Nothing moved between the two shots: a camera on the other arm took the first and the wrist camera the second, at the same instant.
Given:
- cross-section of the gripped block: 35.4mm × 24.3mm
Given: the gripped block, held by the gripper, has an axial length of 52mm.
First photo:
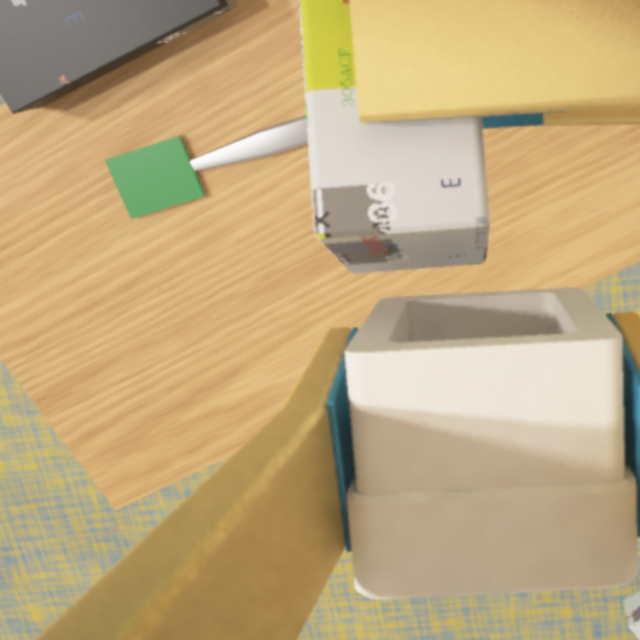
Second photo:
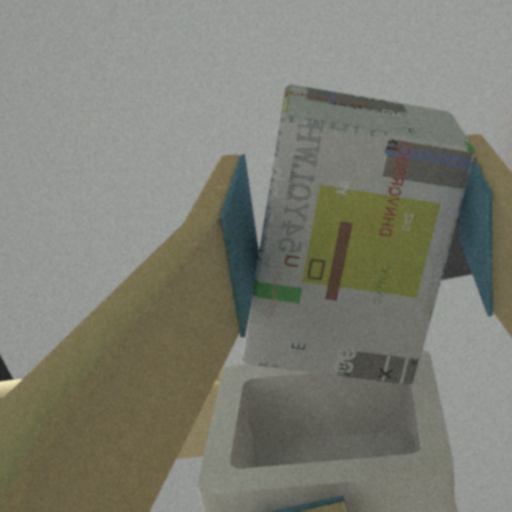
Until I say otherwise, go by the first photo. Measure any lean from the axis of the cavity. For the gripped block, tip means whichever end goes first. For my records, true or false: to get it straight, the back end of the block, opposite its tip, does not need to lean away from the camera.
True
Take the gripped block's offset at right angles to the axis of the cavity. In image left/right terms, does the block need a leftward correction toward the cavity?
No
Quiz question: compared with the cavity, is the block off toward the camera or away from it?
Away from it
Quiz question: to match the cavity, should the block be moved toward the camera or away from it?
Toward it
